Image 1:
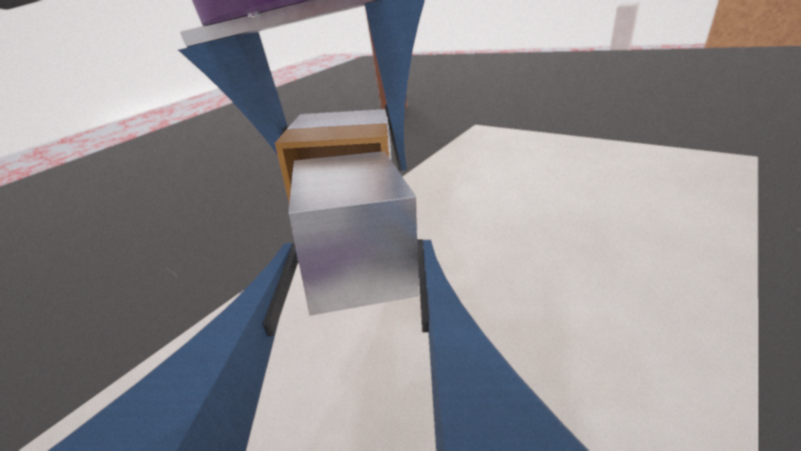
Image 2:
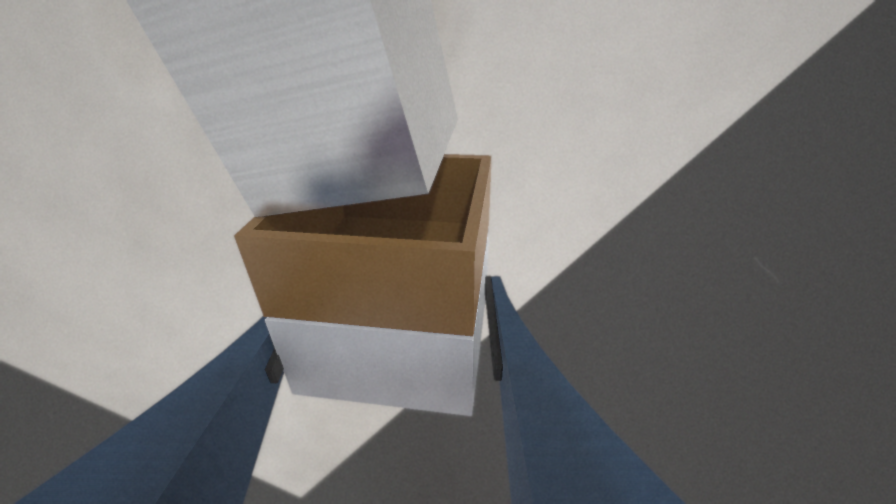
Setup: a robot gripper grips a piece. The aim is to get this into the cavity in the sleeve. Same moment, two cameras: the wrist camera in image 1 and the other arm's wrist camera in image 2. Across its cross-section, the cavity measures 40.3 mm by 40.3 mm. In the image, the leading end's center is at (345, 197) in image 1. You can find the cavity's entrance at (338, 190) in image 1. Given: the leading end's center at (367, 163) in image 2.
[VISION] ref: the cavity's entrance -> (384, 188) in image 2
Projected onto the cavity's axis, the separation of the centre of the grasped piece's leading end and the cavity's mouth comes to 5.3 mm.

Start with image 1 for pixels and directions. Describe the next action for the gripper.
Swing the piece's back end 9.9° left and 7.5° to the far side, pivoting on its leading end. Move the piece 0.4 cm left. Then guide it straight in.

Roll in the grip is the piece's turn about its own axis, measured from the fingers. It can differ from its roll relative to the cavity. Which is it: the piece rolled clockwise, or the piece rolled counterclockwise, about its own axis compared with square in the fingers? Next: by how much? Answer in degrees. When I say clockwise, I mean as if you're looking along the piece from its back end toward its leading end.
0.5° counterclockwise
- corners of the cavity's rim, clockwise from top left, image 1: (282, 148), (380, 142), (387, 227), (301, 232)
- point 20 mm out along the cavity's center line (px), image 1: (331, 212)
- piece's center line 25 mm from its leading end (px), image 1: (351, 222)
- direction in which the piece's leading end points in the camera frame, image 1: [-0.22, -0.43, 0.87]
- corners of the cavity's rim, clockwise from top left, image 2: (252, 229), (332, 153), (481, 158), (462, 242)
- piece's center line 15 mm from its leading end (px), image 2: (341, 95)
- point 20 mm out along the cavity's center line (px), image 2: (373, 95)
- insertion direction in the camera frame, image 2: [0.02, 0.83, 0.56]
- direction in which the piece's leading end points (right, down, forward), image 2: [0.24, 0.79, 0.56]
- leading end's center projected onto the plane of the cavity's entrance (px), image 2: (370, 186)
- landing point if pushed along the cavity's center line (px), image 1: (346, 192)
